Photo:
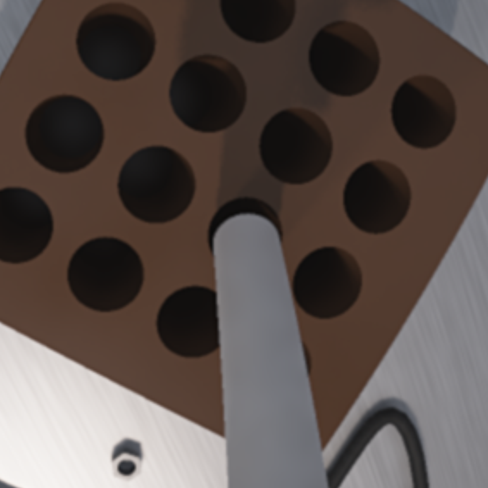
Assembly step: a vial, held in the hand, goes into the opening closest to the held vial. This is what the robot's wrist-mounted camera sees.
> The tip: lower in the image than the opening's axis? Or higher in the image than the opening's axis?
Lower

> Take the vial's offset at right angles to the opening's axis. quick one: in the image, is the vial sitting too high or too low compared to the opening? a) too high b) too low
b

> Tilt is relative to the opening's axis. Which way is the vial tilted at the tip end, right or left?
Right

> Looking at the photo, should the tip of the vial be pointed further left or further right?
It should be pointed further left.

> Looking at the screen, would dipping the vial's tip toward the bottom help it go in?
Yes

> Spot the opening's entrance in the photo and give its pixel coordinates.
(245, 235)

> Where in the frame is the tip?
(246, 241)

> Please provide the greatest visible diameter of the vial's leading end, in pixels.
59 px

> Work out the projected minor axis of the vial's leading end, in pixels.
51 px

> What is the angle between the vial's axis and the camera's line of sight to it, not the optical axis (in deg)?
30°

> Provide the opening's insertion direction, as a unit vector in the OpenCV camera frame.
[0.00, -0.19, 0.98]

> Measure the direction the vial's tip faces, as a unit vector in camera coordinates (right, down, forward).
[0.10, -0.51, 0.85]

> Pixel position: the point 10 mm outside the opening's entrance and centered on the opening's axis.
(254, 242)

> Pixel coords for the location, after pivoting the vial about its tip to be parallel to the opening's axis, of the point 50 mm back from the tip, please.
(302, 292)

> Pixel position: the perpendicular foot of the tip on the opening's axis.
(247, 237)

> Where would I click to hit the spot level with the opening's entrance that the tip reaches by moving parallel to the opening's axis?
(243, 239)
